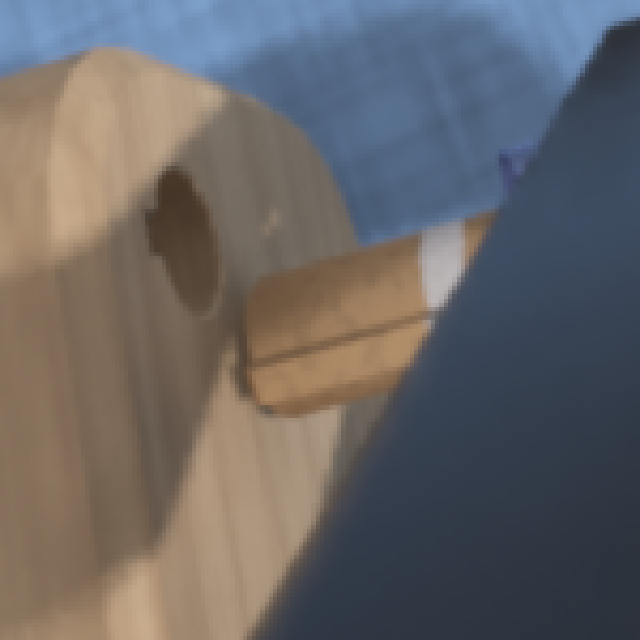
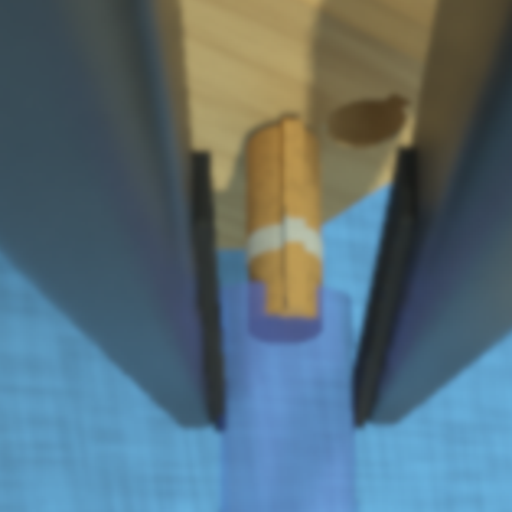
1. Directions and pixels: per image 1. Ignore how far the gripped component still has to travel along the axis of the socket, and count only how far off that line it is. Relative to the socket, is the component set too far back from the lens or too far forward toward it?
Too far back from the lens, 4.8 mm.
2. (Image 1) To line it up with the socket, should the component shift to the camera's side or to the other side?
the camera's side
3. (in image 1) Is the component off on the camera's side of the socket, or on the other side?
the other side
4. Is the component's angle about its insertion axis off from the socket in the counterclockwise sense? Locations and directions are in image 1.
Yes.
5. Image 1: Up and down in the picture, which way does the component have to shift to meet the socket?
Up
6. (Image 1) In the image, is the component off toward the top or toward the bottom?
Bottom
